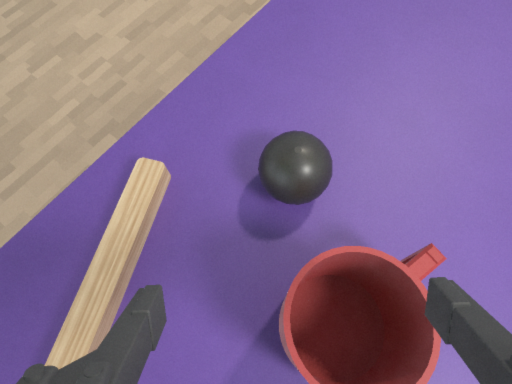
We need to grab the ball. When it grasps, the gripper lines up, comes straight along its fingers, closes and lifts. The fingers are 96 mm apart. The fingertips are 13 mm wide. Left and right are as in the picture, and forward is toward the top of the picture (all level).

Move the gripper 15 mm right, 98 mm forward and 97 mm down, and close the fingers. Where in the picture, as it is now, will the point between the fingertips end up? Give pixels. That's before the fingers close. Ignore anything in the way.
[299, 172]

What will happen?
It slips out of the fingers as they lift.

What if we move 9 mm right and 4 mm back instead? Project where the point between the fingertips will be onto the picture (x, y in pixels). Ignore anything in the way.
[319, 312]

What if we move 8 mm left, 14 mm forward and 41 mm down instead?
[271, 277]

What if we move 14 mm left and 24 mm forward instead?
[255, 237]
